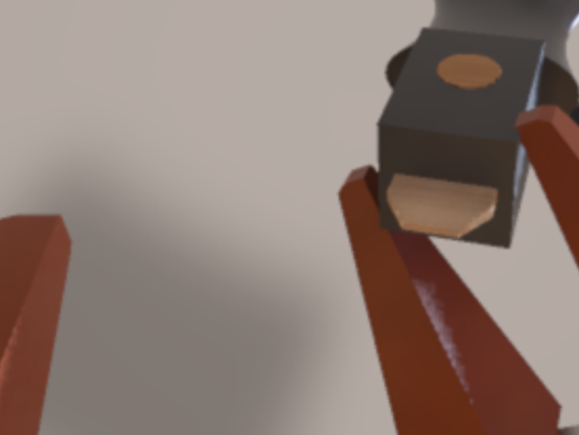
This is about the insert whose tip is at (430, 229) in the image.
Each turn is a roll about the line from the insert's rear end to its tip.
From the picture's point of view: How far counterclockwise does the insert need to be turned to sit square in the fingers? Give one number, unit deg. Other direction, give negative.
30
